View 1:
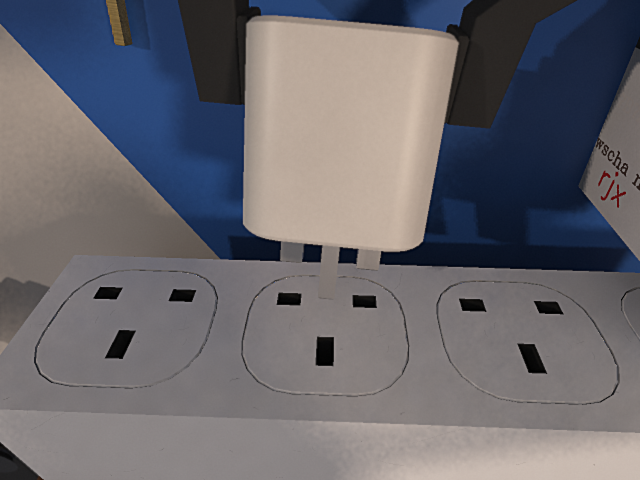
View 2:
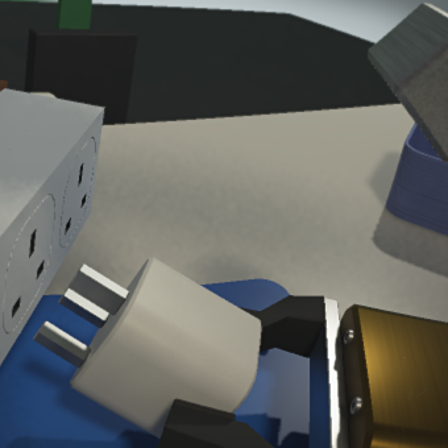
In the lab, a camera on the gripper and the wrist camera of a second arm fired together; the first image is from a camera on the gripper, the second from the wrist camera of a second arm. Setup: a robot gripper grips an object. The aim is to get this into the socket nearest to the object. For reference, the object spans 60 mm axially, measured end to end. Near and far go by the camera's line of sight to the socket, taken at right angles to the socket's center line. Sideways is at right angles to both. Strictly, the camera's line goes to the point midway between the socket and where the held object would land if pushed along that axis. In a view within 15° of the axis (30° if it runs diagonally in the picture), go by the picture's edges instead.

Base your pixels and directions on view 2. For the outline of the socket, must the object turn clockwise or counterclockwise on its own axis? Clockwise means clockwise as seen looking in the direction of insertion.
counterclockwise
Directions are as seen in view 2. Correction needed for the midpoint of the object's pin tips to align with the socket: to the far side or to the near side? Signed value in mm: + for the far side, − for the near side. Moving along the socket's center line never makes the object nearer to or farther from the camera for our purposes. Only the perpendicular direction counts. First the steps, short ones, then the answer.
View 2: tip at (64, 291), socket at (30, 263)
View 1: tip at (327, 278), socket at (325, 327)
Let g be the gap along the axis, d the offset away from view 2's camera, and s the offset downward in view 2
s ≈ 5.8 mm
In view 2 it looks 12.3 mm out along the axis: 0.97 g + 0.25 d = 12.3
In view 1 it looks 0.2 mm across the axis (right is positive): -0.79 d + 0.61 s = 0.2
Solving: g = 11.6 mm, d = 4.2 mm
Answer: -4.2
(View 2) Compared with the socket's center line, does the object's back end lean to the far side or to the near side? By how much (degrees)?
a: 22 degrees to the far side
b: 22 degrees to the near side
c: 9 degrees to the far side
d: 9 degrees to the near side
c
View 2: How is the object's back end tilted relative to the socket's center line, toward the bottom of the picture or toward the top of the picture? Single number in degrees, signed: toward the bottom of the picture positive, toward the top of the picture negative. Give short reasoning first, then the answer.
Tip at (64, 291)
50 mm back along its center line: (199, 372)
If it were straight, that would be at (223, 328)
The difference has a component of 49.4 px toward the bottom of the picture
At about 3.2 px/mm, that's 49.4 / 3.2 = 15.4 mm
Its back end leans asin(15.4 / 50) = 18° that way, so its tip points toward the top of the picture
Answer: 18
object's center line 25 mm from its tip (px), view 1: (336, 188)
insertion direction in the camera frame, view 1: [-0.02, 0.77, 0.64]
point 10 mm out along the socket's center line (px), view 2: (61, 271)
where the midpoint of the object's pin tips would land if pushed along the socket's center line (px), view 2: (29, 281)
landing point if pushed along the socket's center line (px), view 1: (327, 306)
